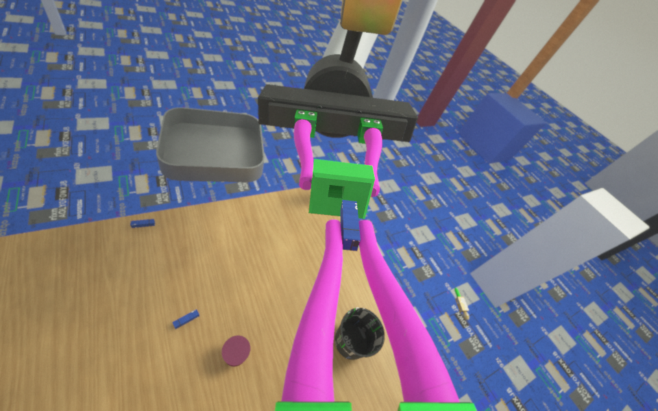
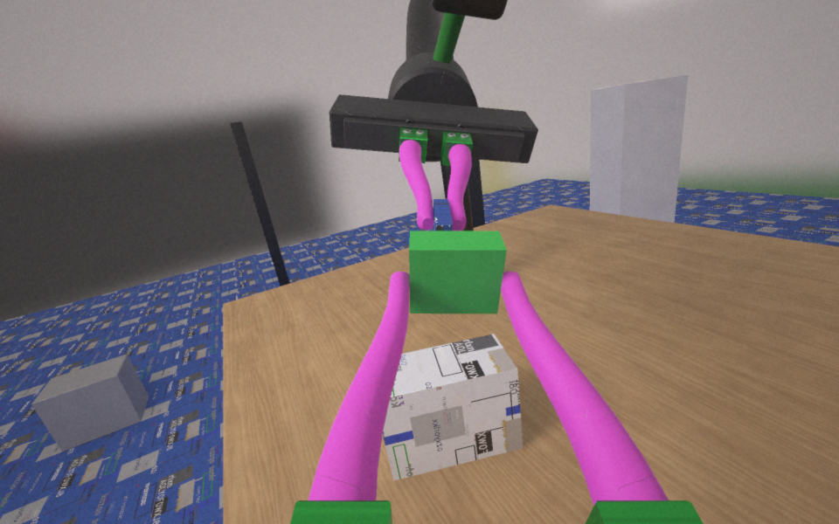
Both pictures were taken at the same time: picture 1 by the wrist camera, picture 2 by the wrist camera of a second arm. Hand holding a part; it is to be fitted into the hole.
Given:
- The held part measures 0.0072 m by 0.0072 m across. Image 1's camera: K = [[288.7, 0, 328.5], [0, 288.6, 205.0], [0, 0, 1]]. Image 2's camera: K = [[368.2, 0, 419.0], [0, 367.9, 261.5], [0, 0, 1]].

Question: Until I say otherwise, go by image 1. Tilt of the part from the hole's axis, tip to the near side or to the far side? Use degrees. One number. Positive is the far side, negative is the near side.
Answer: 0

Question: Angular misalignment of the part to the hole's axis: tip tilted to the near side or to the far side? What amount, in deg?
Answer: 0 degrees

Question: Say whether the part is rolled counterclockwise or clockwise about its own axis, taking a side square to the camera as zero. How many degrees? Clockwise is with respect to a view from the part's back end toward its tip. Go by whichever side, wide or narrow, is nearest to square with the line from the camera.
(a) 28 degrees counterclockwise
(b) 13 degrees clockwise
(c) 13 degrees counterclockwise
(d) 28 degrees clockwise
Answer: b

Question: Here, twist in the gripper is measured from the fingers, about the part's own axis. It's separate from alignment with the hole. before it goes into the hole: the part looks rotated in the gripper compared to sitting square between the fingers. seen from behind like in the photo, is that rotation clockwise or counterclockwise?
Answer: clockwise

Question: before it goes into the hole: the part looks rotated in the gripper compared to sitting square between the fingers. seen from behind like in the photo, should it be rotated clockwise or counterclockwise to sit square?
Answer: counterclockwise

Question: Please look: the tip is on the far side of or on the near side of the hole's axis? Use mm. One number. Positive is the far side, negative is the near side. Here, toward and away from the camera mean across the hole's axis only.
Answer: 0
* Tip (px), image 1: (348, 205)
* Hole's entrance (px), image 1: (336, 191)
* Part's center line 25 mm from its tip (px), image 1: (350, 240)
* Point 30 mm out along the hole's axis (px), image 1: (336, 229)
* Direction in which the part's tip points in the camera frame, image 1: [0.02, -0.62, 0.79]
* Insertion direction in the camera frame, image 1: [0.02, -0.62, 0.79]
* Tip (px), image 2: (443, 232)
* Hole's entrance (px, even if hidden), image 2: (460, 250)
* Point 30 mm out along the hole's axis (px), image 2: (454, 218)
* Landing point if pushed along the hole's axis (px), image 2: (445, 247)
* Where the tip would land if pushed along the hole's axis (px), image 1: (347, 190)

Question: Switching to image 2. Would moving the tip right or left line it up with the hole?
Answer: Right

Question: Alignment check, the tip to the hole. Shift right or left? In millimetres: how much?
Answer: Right, 6 mm
